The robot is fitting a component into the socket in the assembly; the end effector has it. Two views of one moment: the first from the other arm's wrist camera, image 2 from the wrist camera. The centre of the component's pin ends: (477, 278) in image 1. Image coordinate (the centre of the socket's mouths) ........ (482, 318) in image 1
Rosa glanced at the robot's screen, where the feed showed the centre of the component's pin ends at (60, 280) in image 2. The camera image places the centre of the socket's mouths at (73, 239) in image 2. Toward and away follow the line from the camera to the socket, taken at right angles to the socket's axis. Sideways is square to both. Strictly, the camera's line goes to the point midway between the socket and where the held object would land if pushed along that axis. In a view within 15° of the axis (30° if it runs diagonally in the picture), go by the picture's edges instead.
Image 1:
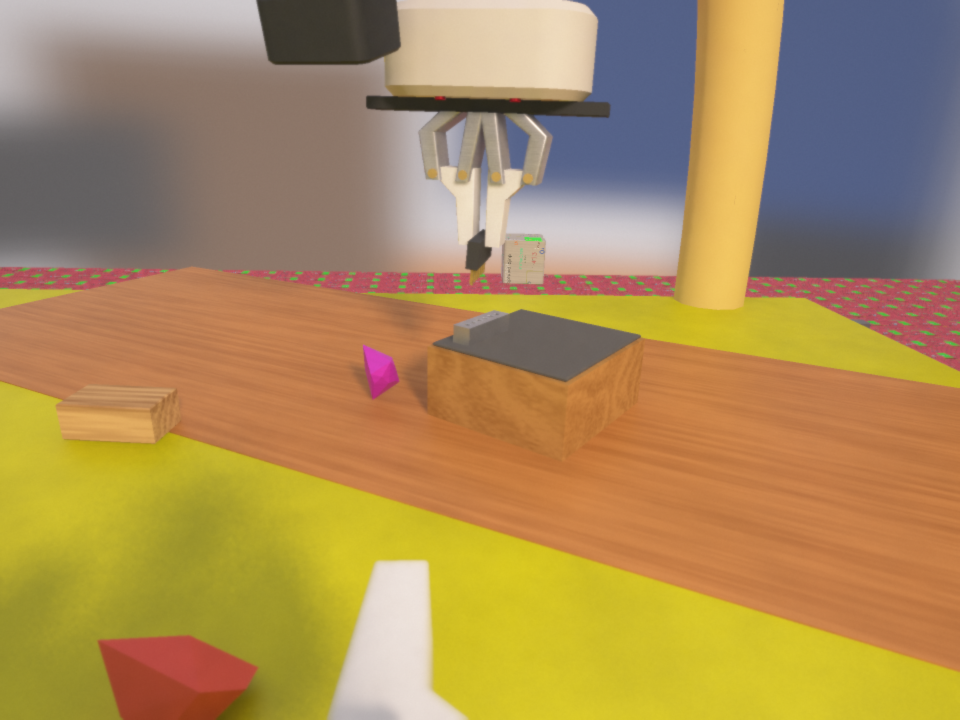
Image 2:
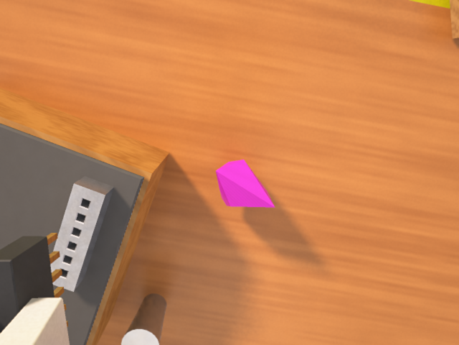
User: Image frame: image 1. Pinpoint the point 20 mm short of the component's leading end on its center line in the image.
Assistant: (480, 239)
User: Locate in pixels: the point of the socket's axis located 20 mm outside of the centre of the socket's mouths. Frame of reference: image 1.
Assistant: (483, 281)
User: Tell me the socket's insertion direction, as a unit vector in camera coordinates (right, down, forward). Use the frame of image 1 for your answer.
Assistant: [-0.03, 0.94, 0.35]
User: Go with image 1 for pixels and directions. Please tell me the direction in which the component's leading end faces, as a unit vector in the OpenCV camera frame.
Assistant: [-0.09, 0.91, 0.39]
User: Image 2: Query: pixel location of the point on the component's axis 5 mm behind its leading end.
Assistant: (50, 289)
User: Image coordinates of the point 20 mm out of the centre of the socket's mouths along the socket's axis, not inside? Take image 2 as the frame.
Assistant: (44, 269)
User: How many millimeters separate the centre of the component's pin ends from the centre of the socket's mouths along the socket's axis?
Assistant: 20 mm
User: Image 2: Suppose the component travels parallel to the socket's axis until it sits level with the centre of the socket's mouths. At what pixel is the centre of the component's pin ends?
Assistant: (87, 248)
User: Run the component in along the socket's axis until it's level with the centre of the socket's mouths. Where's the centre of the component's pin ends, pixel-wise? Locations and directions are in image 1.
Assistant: (476, 316)
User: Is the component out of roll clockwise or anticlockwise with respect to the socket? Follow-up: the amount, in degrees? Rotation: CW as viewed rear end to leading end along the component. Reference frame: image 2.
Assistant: anticlockwise, 23°
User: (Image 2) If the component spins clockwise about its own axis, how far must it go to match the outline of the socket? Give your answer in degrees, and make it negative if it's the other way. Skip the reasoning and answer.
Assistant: 23
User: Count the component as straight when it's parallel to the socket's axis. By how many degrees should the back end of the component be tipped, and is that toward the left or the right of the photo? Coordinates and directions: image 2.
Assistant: 5°, toward the right.
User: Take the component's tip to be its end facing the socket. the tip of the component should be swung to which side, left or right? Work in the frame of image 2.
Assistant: left
